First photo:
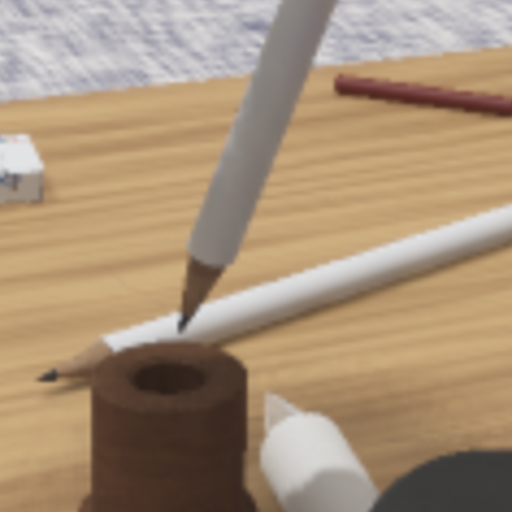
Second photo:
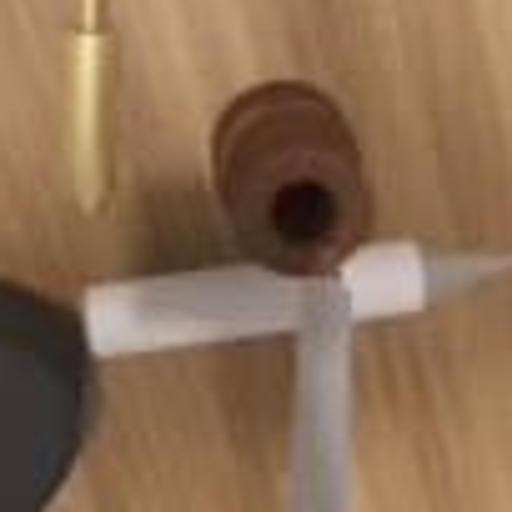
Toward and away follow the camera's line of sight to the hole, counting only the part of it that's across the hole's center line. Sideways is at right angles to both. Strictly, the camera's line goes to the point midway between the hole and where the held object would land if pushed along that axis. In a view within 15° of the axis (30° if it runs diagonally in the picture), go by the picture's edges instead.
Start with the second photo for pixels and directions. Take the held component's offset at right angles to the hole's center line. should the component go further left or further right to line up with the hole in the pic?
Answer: further left
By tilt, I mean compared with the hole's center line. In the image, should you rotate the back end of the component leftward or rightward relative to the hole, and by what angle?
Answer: Rightward, 14.1°
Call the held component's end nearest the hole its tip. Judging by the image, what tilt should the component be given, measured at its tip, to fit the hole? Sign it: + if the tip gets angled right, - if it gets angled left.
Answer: -14.1°
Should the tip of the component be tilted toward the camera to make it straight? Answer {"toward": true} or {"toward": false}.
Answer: {"toward": false}
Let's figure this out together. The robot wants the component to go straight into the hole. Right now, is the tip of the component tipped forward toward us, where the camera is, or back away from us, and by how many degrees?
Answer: Forward toward us, 12.9 degrees.
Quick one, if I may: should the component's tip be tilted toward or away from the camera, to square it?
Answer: Away
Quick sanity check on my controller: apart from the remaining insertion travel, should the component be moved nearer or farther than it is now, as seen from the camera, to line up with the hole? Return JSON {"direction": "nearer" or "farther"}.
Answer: {"direction": "nearer"}
